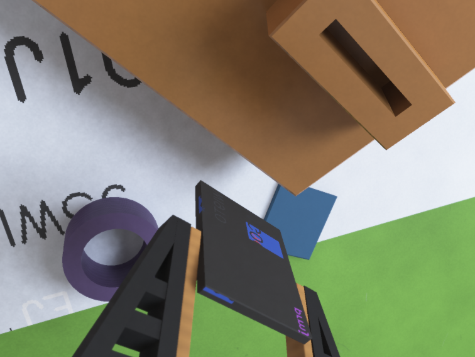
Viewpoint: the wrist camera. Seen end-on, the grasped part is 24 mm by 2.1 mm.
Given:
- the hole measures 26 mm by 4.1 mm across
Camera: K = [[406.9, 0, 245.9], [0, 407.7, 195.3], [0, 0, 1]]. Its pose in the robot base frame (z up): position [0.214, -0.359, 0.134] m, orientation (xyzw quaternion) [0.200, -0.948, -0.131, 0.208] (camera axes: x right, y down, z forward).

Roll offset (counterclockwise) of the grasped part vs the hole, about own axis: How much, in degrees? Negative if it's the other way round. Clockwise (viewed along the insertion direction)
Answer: 3

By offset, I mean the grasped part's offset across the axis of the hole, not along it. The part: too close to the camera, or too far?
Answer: Too far

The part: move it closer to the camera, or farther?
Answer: Closer

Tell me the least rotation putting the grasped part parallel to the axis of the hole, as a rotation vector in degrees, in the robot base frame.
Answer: [-12, 1, 1]

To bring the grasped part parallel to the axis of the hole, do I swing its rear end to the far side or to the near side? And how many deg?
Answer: far side, 8 degrees

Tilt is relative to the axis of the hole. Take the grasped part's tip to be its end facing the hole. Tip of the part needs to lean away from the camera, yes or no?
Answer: No

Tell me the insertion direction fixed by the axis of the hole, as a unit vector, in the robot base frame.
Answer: [-0.10, -0.48, -0.87]

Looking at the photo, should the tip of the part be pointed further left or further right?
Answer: It should be pointed further right.

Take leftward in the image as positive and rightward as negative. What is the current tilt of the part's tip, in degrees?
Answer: 8°

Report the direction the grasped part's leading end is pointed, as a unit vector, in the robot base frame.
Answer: [-0.10, -0.29, -0.95]

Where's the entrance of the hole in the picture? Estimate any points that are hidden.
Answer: [368, 72]

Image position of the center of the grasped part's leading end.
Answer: [239, 208]

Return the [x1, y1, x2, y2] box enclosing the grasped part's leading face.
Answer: [194, 179, 279, 235]

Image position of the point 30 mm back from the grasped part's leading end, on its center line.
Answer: [257, 308]

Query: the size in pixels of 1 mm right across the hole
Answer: 5.2

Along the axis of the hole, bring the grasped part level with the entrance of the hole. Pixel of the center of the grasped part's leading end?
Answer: [239, 182]
